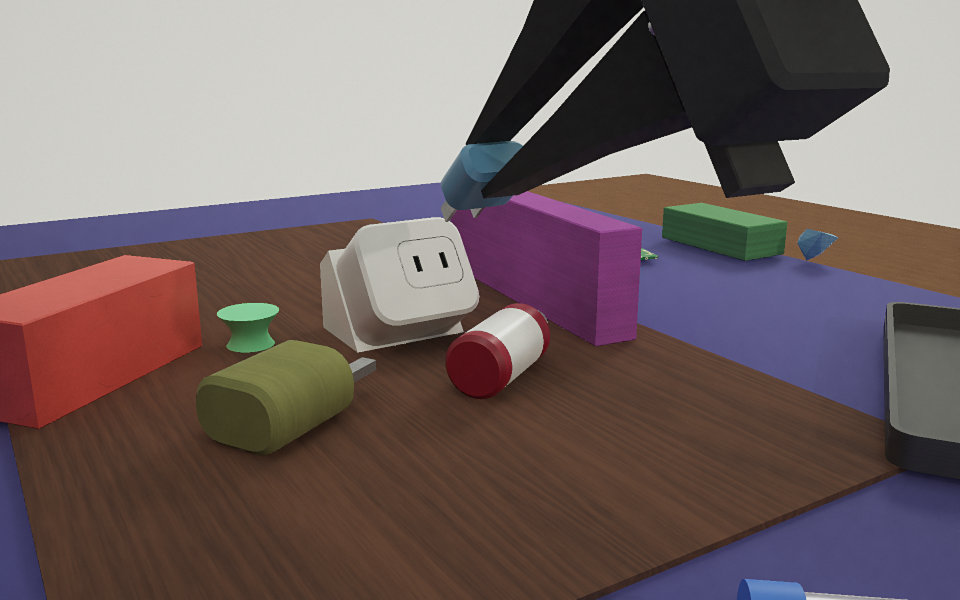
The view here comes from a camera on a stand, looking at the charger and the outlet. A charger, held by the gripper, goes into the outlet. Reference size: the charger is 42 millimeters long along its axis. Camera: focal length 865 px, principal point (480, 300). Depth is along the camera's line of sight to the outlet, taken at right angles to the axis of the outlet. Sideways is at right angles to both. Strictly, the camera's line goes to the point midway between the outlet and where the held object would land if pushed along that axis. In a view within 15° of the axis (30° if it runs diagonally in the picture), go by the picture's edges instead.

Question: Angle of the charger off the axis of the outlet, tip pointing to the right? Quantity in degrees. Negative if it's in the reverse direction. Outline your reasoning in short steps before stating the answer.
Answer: Tip at (458, 213)
30 mm back along its center line: (487, 174)
If it were straight, that would be at (490, 176)
The difference has a component of 4.3 px to the left
At about 2.73 px/mm, that's 4.3 / 2.73 = 1.6 mm
Its back end leans asin(1.6 / 30) = 3° that way, so its tip points to the right
=> 3
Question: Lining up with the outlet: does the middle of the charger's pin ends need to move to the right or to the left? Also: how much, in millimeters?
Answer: 5.0 mm right
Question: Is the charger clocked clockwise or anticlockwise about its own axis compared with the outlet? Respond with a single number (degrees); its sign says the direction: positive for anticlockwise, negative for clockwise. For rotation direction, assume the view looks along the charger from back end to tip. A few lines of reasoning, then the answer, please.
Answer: Across its tip, its midline runs from (456, 206) to (461, 220)
Matched to the outlet, that would run from (456, 206) to (461, 220)
So it's rolled about 0°
=> 0
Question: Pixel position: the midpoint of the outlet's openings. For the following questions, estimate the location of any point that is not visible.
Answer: (430, 261)
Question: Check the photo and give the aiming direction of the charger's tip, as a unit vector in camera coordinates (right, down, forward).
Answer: [-0.37, 0.39, 0.84]
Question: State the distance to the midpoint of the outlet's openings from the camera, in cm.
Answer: 37.7 cm
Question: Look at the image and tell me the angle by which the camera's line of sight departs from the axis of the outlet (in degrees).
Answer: 33
